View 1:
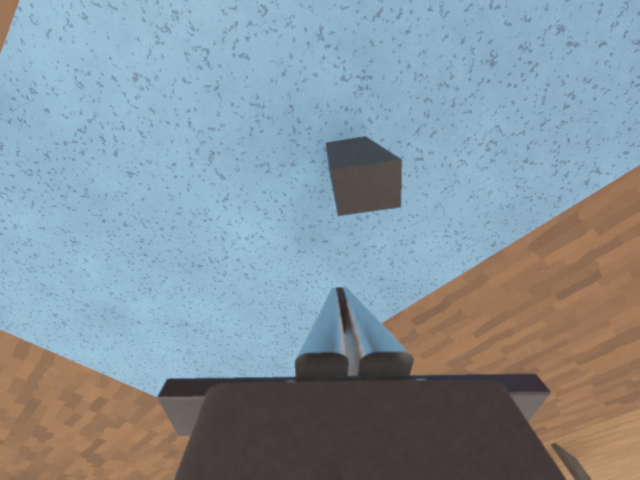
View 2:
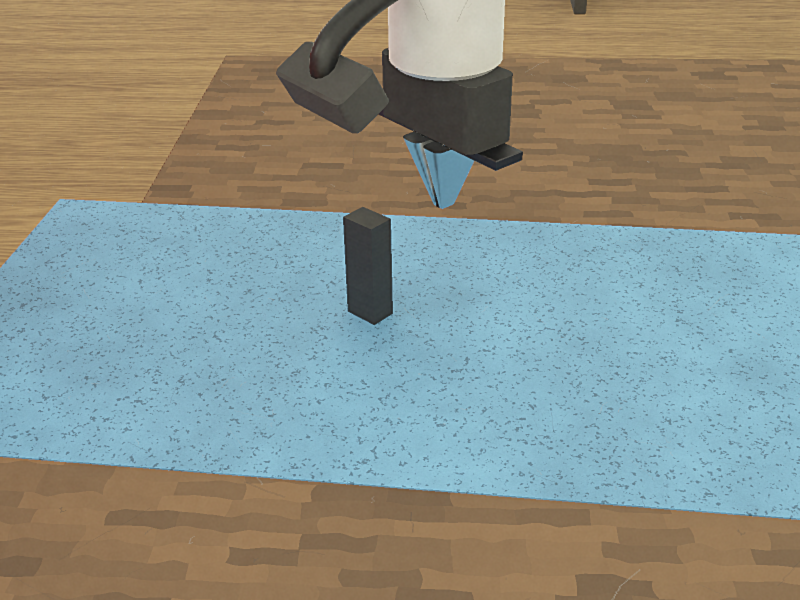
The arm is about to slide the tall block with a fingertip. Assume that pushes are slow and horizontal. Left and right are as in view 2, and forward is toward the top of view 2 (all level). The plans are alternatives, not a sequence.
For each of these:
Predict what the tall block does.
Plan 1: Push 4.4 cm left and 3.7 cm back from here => It starts to tip over.
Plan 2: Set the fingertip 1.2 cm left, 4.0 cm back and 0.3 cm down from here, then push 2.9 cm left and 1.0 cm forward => It starts to tip over.
